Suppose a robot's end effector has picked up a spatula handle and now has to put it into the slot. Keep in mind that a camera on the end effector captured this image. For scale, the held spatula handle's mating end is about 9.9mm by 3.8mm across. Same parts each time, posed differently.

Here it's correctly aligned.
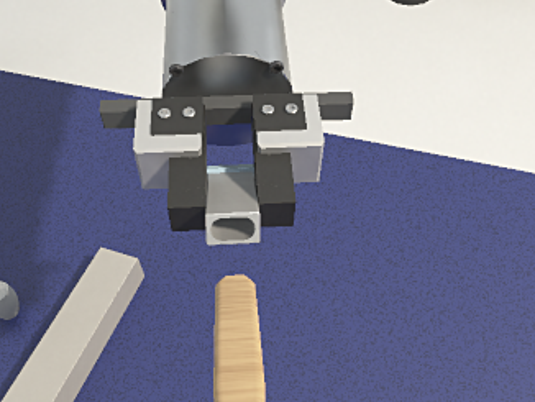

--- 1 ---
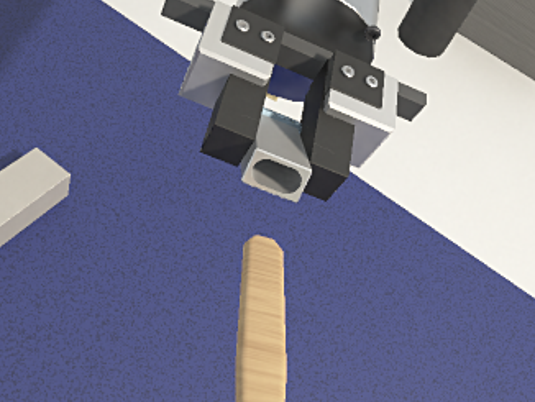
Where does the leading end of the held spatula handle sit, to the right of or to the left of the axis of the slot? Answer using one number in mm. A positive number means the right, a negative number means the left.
-6

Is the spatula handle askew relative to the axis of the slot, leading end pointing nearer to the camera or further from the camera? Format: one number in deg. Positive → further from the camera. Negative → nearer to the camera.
-7

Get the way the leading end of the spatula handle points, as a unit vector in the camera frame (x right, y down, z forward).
[0.01, -0.43, 0.90]

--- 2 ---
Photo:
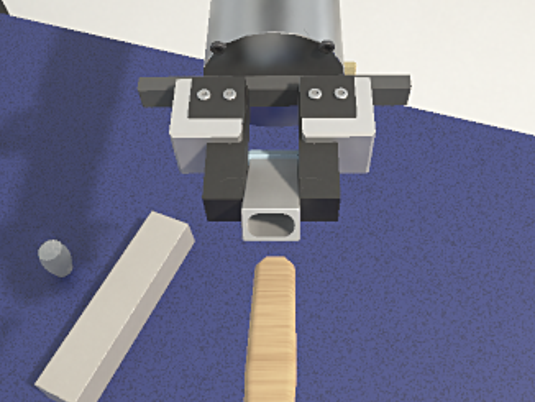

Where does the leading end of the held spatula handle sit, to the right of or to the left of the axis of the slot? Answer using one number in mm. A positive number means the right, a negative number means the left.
2

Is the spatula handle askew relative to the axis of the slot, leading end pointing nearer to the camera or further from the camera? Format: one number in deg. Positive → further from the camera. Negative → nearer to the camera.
0

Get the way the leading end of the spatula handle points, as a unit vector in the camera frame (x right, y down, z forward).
[0.03, -0.36, 0.93]

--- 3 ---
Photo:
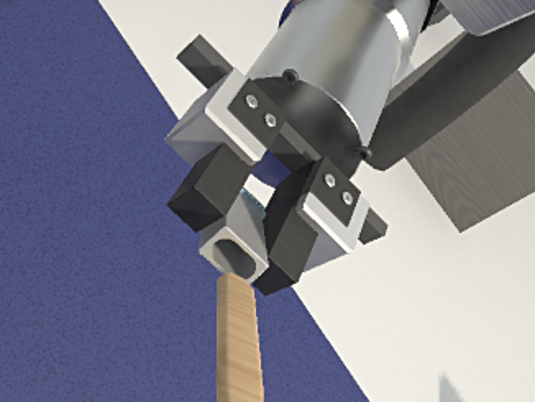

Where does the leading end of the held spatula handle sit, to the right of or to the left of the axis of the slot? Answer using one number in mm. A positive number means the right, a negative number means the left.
0

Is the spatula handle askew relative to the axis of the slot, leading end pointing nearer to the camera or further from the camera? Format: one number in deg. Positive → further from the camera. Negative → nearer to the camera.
-2

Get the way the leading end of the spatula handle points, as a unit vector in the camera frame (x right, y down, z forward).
[-0.07, -0.29, 0.95]

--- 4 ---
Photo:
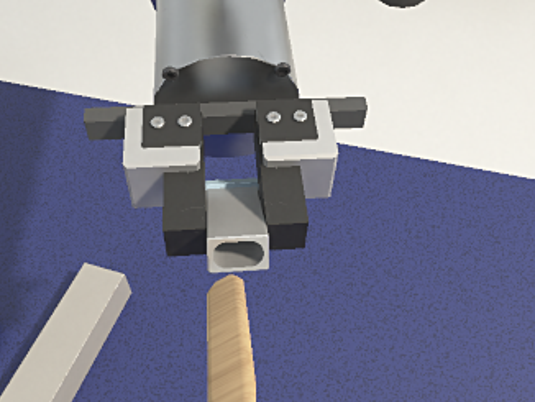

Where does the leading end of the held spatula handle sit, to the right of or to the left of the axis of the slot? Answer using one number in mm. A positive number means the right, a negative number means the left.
-4

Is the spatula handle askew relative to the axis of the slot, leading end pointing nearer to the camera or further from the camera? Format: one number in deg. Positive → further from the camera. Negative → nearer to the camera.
0

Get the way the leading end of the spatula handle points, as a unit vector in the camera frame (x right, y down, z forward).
[-0.10, -0.28, 0.96]

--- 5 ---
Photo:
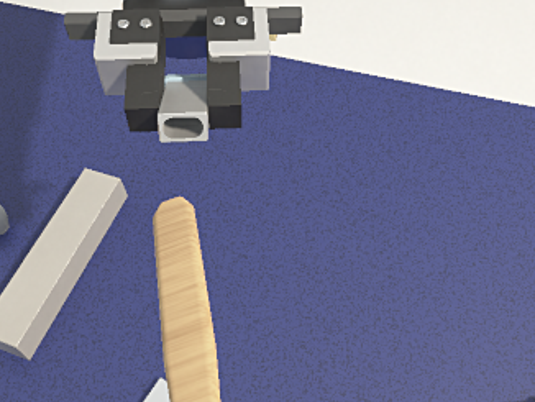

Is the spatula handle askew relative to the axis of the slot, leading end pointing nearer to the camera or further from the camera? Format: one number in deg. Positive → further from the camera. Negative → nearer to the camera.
-12

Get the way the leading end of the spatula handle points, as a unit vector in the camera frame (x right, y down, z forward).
[-0.20, -0.57, 0.80]

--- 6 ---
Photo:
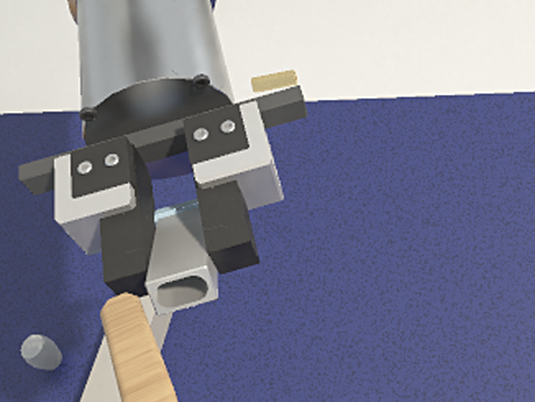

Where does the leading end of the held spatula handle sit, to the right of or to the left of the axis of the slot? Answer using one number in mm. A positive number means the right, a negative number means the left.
-15

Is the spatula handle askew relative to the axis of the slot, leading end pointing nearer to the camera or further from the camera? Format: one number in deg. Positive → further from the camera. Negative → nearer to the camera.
8

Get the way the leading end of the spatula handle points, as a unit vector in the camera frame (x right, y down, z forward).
[-0.35, -0.24, 0.90]

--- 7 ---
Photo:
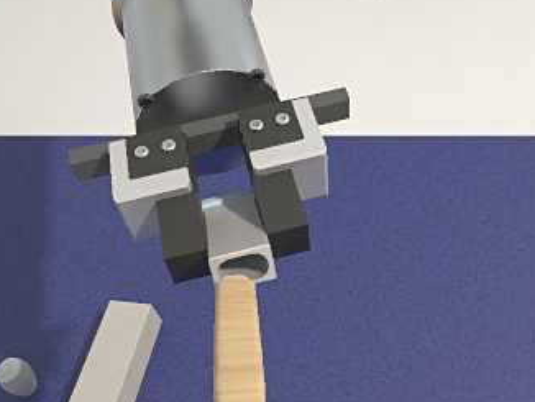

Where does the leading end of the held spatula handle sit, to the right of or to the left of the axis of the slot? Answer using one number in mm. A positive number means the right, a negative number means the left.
-3

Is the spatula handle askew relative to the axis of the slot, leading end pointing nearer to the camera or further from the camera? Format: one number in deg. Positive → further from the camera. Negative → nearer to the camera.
-1

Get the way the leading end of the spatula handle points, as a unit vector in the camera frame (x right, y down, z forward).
[-0.07, -0.29, 0.95]
